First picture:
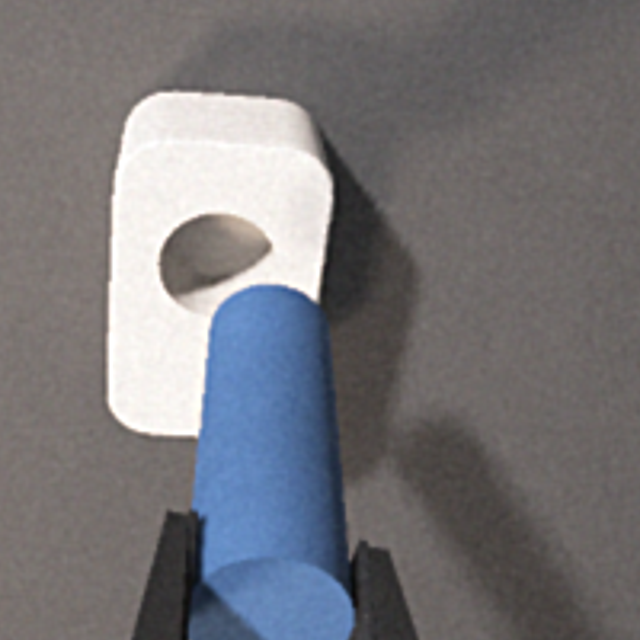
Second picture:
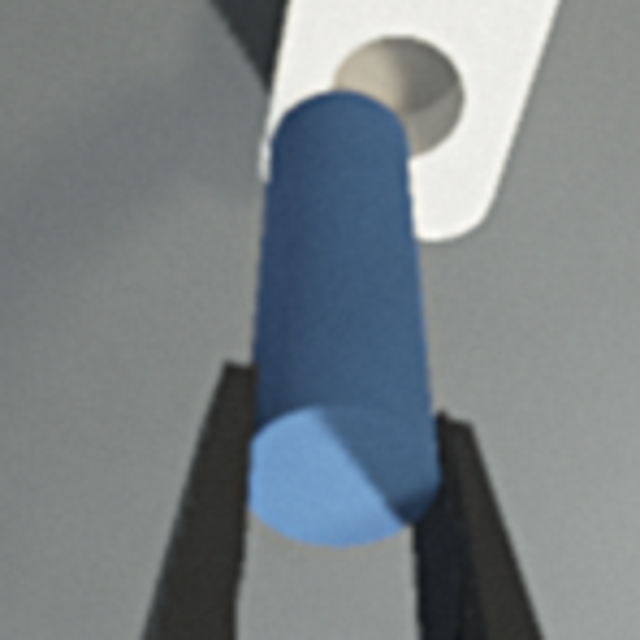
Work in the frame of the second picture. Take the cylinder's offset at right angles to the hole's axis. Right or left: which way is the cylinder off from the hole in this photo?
It's off to the left.
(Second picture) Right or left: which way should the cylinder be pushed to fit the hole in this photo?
It should be pushed to the right.
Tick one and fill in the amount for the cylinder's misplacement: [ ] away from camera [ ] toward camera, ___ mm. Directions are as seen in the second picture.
Toward camera, 2.2 mm
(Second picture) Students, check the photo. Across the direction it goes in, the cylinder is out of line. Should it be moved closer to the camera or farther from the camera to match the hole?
Farther
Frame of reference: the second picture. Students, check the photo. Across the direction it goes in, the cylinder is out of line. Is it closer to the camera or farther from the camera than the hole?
Closer
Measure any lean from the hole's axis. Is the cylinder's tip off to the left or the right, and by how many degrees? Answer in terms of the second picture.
The left, 2.9°
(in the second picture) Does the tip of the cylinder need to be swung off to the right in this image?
Yes.
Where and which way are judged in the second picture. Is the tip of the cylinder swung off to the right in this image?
No.
